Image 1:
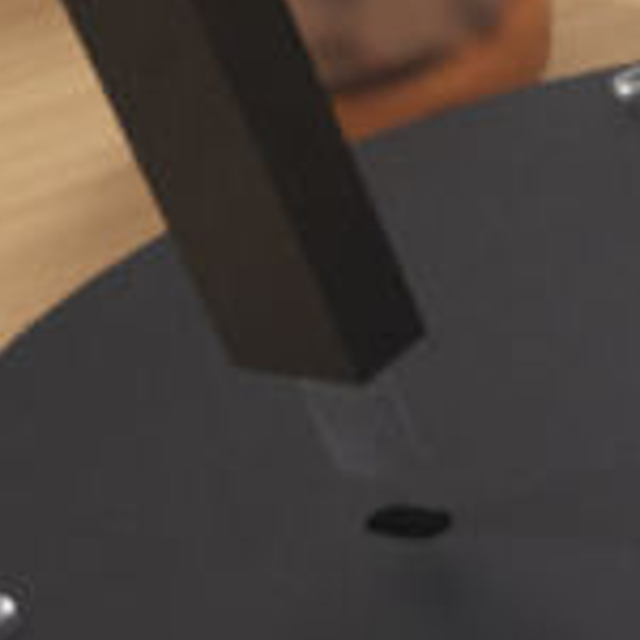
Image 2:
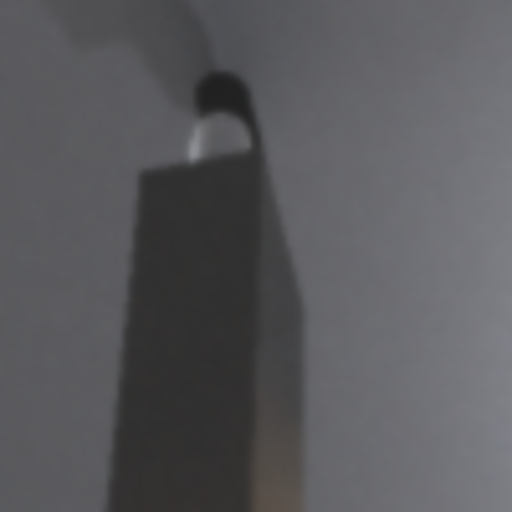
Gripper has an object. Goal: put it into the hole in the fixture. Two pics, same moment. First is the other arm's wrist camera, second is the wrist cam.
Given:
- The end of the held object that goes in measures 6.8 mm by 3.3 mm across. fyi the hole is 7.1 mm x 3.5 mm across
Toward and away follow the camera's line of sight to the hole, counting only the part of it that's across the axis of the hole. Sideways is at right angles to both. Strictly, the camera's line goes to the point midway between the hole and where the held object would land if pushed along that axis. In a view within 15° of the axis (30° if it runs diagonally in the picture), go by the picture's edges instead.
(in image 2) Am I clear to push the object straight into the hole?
Yes. It's lined up and straight, so slide it straight in.
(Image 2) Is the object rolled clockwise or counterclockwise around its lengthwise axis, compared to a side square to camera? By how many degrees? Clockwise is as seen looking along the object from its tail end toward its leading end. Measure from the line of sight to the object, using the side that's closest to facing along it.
15.6 deg counterclockwise
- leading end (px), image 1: [382, 466]
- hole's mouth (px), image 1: [409, 522]
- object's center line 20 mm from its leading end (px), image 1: [271, 217]
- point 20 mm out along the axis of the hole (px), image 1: [300, 286]
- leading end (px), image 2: [227, 161]
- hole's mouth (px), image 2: [228, 121]
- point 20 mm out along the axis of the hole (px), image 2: [224, 289]
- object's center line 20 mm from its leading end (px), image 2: [218, 342]
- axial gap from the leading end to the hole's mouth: 5.1 mm
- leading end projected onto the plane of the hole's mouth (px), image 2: [228, 122]
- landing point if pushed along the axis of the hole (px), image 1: [408, 522]
